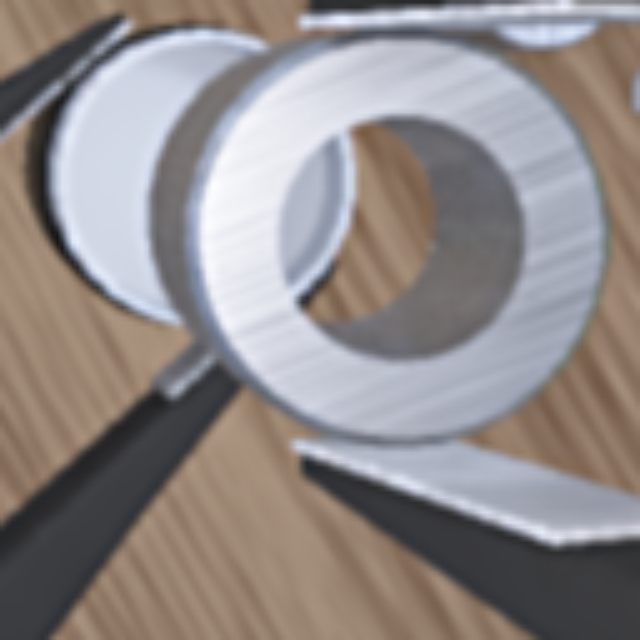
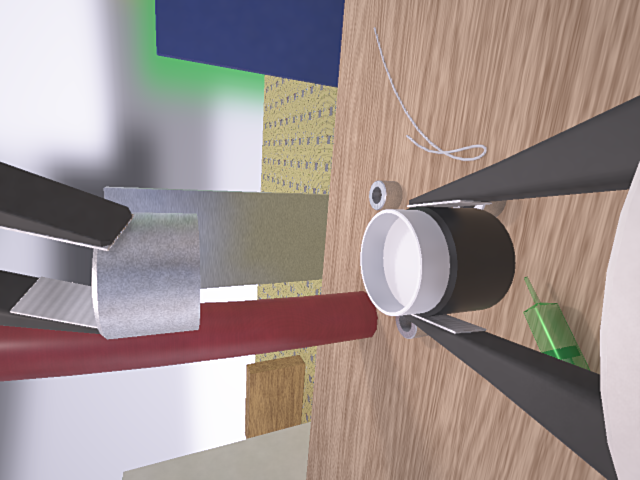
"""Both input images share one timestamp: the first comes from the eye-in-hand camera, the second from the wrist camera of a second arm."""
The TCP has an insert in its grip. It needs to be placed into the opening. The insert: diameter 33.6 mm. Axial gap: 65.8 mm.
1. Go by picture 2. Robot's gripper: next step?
It's lined up and straight, so guide it straight in.
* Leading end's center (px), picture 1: [328, 217]
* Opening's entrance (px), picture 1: [206, 179]
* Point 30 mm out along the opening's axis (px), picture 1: [253, 192]
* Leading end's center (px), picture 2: [196, 270]
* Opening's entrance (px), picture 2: [386, 262]
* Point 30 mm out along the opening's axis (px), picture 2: [310, 265]
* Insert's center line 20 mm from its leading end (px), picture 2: [118, 274]
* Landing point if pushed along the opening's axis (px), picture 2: [386, 262]
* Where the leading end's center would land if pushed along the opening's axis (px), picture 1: [202, 180]
